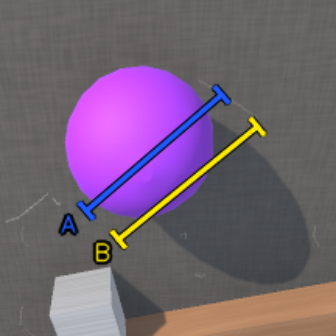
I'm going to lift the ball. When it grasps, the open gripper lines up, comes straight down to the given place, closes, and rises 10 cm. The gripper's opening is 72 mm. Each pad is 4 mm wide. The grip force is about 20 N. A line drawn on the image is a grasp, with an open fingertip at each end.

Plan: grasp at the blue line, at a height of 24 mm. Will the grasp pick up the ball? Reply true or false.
true
